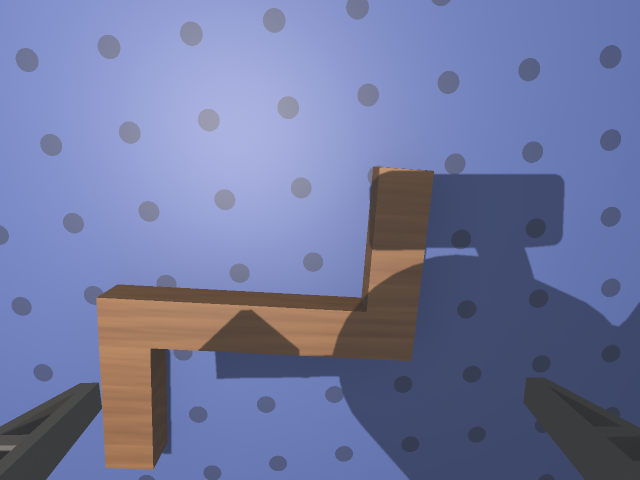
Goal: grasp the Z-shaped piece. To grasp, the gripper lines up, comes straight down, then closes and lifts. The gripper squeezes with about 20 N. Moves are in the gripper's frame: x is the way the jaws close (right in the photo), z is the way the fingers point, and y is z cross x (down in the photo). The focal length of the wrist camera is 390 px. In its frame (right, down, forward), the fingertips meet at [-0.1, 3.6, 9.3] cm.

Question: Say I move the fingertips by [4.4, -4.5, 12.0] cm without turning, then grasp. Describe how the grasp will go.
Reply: It's held firmly, and lifts cleanly.

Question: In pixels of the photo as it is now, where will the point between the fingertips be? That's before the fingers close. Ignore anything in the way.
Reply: [397, 178]

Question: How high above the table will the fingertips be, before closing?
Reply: 0.4 cm

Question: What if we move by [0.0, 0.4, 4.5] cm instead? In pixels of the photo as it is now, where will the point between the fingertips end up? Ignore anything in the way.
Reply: [314, 327]
